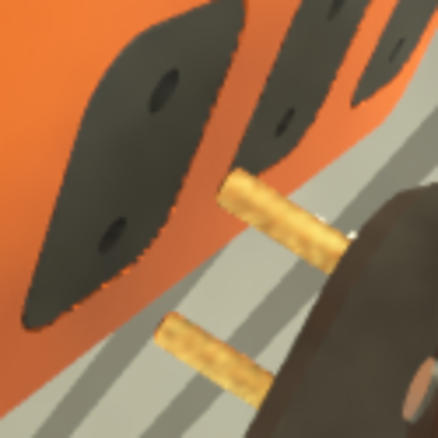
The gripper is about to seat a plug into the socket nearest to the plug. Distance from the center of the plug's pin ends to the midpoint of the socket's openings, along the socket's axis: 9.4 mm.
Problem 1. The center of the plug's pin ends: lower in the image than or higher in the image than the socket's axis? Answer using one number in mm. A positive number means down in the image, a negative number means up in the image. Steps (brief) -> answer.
Tip at (192, 257), socket at (136, 167)
Gap along the axis ≈ 9.4 mm
Pushed straight in, it lands at (121, 209)
Its miss has a component of 43.6 px down in the image
Scale that way ≈ 9.36 px/mm
Offset = 43.6 / 9.36 = 4.7 mm
=> 4.7
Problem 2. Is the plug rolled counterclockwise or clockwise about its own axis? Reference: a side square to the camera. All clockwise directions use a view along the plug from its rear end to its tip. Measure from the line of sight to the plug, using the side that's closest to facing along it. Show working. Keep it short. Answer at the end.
Across its tip, its midline runs from (155, 339) to (232, 167)
Square to the camera, that would run from (135, 348) to (249, 166)
So it's rolled about 30° counterclockwise
=> Counterclockwise
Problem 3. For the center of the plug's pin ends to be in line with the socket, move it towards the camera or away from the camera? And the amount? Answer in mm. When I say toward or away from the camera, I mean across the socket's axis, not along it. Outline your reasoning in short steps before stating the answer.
Tip at (192, 257), socket at (136, 167)
Gap along the axis ≈ 9.4 mm
Pushed straight in, it lands at (121, 209)
Its miss has a component of 10.7 px away from the camera
Scale that way ≈ 3.16 px/mm
Offset = 10.7 / 3.16 = 3.4 mm
=> 3.4 mm towards
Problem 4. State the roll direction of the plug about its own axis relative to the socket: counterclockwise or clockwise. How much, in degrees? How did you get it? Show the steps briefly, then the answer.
Across its tip, its midline runs from (155, 339) to (232, 167)
Matched to the socket, that would run from (161, 334) to (226, 170)
So it's rolled about 7° clockwise
=> 7 deg clockwise
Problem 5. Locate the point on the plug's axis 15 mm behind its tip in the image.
(308, 332)
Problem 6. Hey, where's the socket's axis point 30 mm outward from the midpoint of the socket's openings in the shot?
(371, 326)
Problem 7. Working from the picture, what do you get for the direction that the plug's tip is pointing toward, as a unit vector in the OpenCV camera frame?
[-0.84, -0.54, 0.04]
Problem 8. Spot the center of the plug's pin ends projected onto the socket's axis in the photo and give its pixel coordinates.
(209, 216)
